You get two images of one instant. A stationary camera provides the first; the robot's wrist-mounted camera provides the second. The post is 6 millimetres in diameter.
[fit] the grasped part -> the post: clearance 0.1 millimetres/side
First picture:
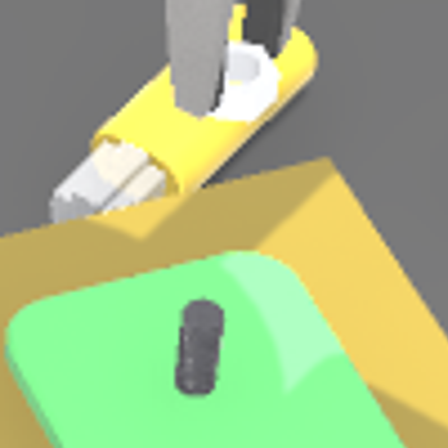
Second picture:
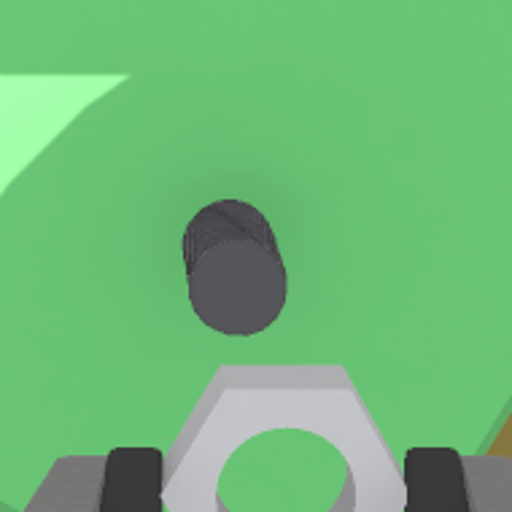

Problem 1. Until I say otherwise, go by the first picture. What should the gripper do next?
It's lined up and straight, so slide it straight on.
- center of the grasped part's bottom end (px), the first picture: [233, 96]
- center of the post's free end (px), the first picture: [204, 313]
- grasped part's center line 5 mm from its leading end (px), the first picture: [237, 67]
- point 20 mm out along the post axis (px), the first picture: [218, 207]
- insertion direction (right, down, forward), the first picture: [-0.07, 0.72, 0.69]
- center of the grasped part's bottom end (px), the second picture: [279, 466]
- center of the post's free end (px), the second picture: [238, 288]
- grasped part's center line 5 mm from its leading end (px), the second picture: [285, 495]
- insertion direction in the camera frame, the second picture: [-0.05, -0.15, 0.99]
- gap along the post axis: 40 mm
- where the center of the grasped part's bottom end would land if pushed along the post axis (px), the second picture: [239, 288]
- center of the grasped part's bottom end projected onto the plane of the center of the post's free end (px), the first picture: [203, 313]

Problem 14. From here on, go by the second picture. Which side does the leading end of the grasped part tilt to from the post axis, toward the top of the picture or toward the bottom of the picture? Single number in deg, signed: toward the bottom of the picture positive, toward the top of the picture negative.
0
